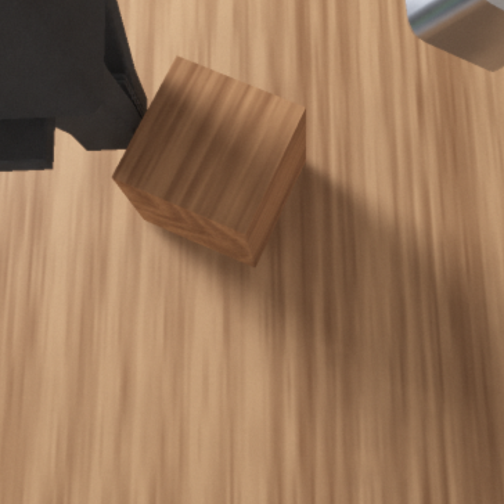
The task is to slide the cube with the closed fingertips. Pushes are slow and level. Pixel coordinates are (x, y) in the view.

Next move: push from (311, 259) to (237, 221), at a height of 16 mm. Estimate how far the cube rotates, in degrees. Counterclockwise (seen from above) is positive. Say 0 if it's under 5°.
-16
